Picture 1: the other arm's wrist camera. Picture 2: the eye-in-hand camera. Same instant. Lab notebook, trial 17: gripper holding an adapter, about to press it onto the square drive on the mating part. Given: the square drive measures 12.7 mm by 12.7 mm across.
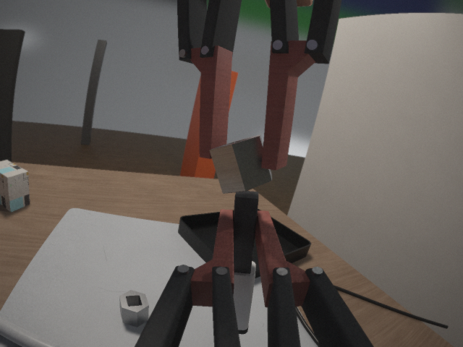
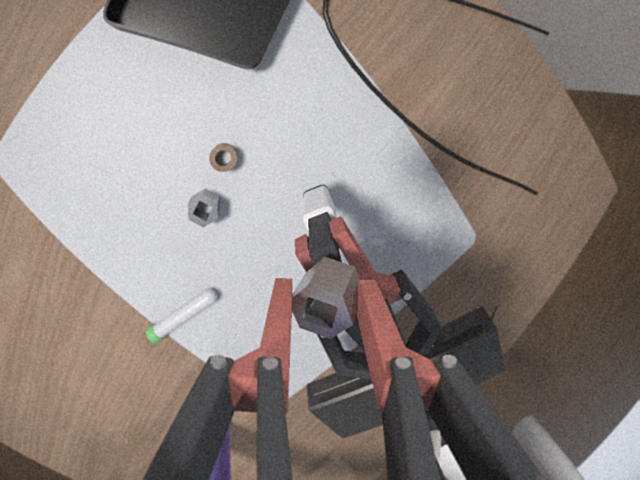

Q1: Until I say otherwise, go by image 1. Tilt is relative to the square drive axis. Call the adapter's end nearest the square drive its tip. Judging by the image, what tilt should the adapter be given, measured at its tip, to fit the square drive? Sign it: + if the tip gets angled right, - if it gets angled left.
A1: -20.4°
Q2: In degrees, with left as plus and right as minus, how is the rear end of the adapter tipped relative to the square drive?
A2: +20.4°
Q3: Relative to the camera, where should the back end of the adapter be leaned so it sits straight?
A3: Toward the camera
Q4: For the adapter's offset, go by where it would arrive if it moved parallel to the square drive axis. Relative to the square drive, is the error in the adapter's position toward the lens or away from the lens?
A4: Toward the lens
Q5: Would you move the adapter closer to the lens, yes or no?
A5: No
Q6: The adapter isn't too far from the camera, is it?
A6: No, it isn't.
